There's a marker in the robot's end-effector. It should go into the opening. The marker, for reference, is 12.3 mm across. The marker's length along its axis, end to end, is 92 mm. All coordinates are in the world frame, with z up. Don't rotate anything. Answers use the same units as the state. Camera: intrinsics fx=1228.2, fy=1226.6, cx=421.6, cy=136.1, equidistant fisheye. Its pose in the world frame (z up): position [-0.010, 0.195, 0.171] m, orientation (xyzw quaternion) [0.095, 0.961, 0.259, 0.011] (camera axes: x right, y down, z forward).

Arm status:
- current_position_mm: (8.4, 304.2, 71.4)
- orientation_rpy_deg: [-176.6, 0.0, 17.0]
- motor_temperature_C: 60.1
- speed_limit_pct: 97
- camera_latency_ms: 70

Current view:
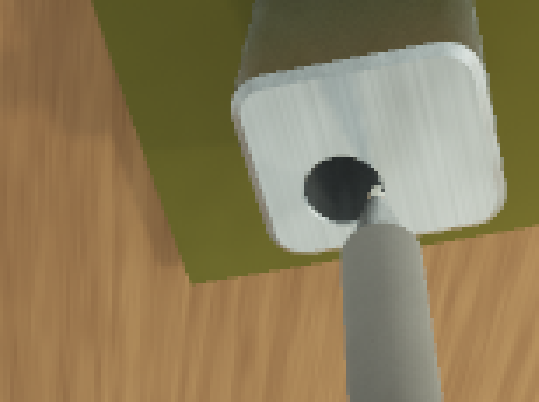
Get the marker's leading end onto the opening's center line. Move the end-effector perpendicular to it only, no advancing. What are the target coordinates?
(13.8, 304.2, 71.4)
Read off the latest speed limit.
97%
